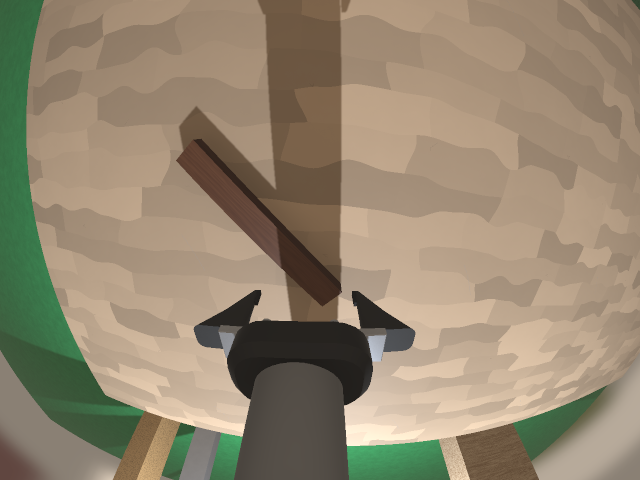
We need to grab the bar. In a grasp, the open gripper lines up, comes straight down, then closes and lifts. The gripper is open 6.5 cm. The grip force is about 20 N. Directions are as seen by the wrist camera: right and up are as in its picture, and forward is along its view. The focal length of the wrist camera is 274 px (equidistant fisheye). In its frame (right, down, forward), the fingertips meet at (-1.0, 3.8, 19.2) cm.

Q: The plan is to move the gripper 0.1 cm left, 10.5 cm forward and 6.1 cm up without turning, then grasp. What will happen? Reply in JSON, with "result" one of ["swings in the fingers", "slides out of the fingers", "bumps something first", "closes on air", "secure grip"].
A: {"result": "bumps something first"}

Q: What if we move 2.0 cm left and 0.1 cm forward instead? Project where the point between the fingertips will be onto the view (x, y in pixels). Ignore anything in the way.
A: (278, 292)

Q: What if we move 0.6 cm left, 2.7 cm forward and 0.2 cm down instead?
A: (300, 288)

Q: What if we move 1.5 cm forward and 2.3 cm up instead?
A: (307, 259)

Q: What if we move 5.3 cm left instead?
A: (234, 291)

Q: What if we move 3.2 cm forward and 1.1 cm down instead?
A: (308, 298)

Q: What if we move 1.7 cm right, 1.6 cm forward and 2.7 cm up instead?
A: (329, 254)

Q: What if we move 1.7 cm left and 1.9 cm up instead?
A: (282, 265)

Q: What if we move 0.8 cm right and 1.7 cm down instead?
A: (317, 316)
